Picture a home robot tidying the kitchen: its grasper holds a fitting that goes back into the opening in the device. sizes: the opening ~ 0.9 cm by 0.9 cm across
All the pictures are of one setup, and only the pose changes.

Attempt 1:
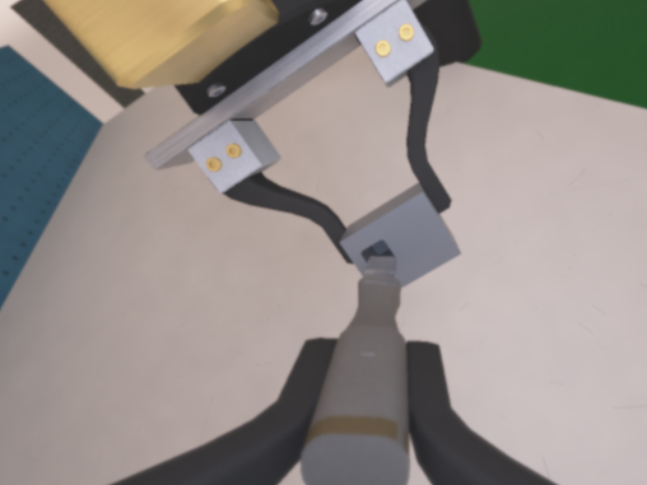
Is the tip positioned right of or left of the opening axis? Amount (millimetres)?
Right, 1.8 mm
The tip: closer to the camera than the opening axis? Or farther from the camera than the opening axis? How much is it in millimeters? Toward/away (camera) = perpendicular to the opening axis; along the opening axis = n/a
Farther, 0.6 mm
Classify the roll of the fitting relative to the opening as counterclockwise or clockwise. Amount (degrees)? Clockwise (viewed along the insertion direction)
Clockwise, 33.6°
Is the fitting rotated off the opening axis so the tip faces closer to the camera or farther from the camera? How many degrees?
Farther, 2.4°
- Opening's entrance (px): (378, 256)

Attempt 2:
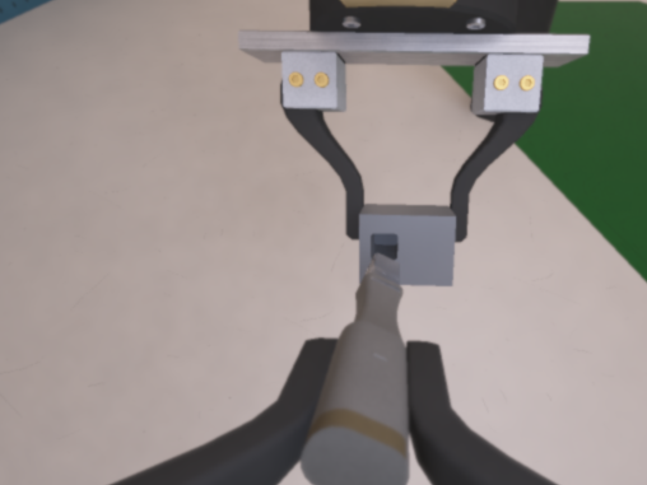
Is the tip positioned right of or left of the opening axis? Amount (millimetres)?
Right, 0.5 mm
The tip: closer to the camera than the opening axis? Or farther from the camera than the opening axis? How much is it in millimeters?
Farther, 3.7 mm
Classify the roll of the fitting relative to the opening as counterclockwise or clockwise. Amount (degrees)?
Clockwise, 25.1°
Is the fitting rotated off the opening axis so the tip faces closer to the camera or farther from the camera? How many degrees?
0.0°
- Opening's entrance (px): (384, 246)

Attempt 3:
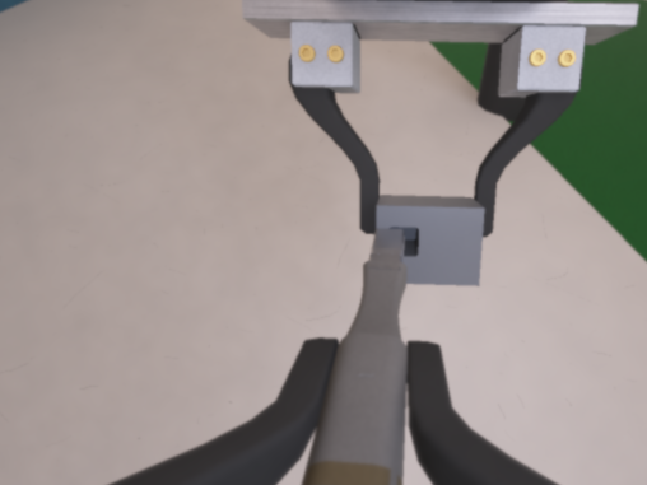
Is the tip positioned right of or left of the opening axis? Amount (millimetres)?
Left, 4.0 mm
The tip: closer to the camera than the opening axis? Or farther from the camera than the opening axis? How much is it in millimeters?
Closer, 0.4 mm
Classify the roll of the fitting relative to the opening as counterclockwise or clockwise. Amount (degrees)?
0.0°
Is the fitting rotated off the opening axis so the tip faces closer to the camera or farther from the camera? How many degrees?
Closer, 13.2°
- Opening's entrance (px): (403, 241)

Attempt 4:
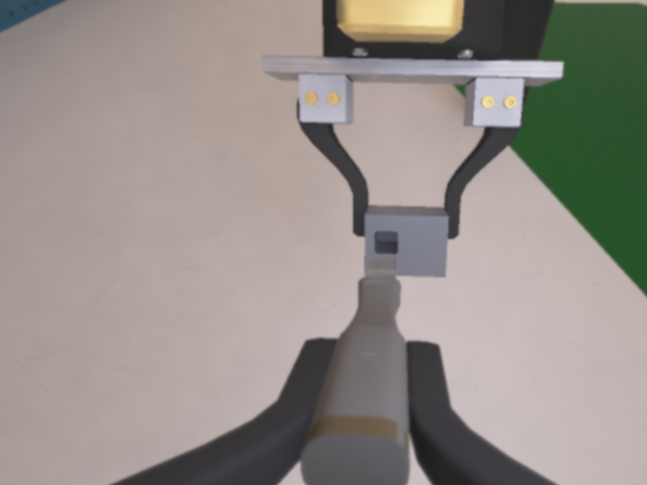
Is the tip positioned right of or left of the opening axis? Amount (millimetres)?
0.0 mm
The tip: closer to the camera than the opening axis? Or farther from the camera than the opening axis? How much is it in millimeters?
0.0 mm
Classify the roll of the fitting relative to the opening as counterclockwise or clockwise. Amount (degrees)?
0.0°
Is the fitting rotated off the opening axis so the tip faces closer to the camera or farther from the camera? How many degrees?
0.0°
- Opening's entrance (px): (386, 242)

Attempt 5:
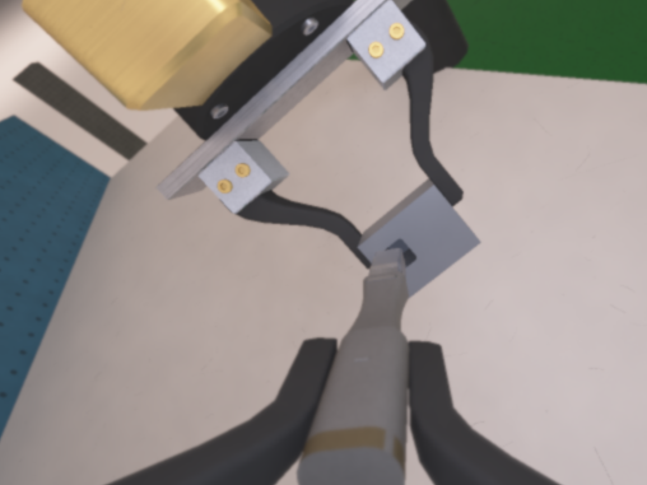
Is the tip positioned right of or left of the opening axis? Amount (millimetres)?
Left, 2.3 mm
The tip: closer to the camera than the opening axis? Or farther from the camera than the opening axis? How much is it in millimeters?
Closer, 0.6 mm
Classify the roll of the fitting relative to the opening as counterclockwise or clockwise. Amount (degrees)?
Clockwise, 29.2°
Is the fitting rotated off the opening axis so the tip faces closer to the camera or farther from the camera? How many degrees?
Closer, 3.5°
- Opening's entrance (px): (398, 256)

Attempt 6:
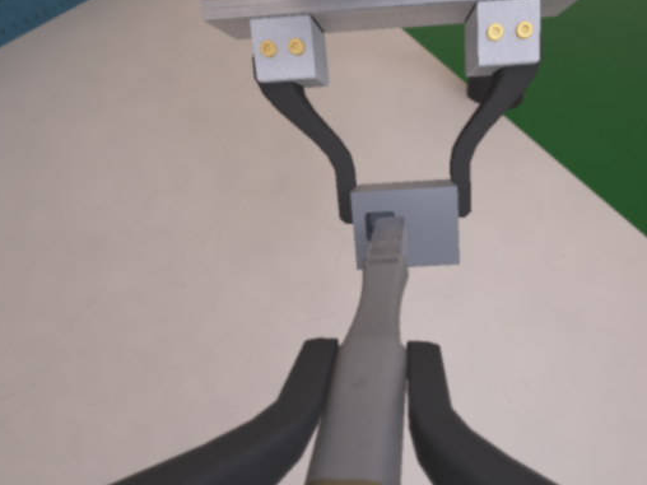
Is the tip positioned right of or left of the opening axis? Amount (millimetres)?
Right, 3.4 mm
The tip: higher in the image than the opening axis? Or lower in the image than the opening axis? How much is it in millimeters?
Higher, 0.3 mm
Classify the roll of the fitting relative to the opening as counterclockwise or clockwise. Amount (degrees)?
Counterclockwise, 3.6°
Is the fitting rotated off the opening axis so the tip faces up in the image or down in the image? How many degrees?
Up, 19.4°
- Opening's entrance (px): (380, 226)

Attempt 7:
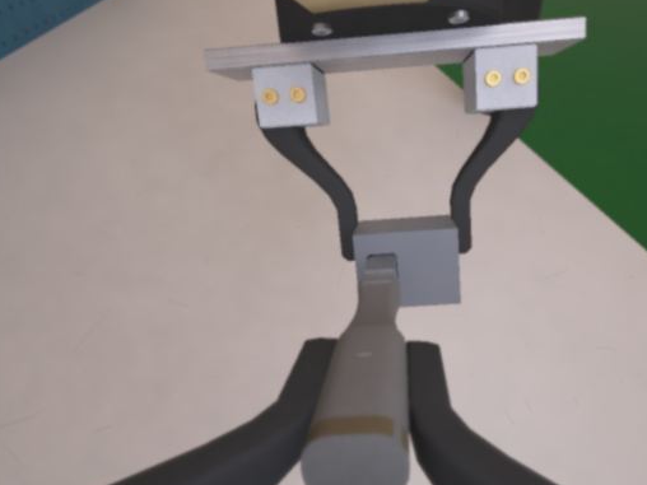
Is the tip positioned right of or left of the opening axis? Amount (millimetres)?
0.0 mm
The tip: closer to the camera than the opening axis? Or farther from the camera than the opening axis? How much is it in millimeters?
Farther, 0.2 mm
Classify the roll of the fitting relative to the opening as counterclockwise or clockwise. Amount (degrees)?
0.0°
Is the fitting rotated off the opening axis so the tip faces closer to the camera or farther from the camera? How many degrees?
0.0°
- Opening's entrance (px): (382, 267)
